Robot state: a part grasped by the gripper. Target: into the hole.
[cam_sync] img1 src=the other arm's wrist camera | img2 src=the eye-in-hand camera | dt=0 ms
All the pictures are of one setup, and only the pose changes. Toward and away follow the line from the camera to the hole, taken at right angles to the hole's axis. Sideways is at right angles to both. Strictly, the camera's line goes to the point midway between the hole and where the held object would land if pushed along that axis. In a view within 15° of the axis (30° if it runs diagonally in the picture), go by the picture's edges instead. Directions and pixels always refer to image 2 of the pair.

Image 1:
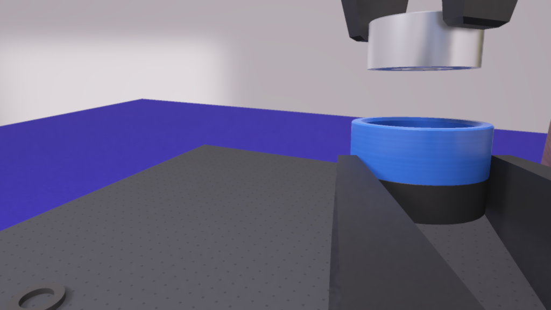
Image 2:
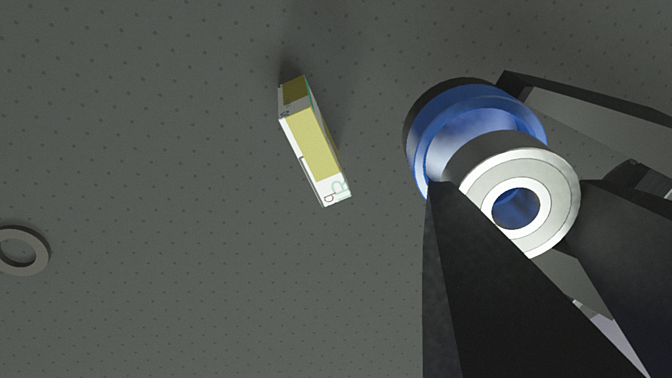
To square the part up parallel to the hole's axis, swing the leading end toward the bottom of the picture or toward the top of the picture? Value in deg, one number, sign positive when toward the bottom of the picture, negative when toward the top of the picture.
0
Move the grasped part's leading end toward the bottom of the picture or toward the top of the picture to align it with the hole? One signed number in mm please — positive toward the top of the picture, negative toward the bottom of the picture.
0
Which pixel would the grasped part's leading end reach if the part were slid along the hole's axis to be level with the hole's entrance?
[480, 163]
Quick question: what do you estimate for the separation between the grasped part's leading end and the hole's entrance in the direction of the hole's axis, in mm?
15 mm

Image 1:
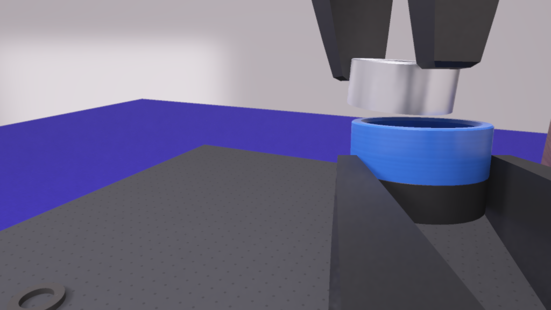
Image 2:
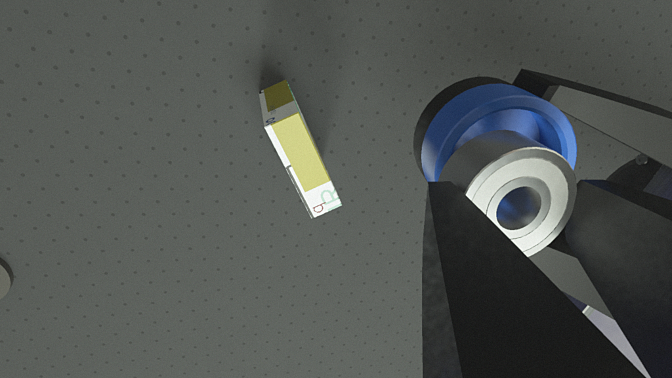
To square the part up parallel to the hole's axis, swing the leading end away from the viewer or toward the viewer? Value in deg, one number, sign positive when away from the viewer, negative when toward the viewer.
5
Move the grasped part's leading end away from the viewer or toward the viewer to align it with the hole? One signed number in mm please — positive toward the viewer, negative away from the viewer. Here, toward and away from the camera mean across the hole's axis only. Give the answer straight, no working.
-2
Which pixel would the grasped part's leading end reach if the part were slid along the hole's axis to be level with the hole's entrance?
[484, 179]
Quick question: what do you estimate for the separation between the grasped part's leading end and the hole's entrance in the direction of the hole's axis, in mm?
4 mm
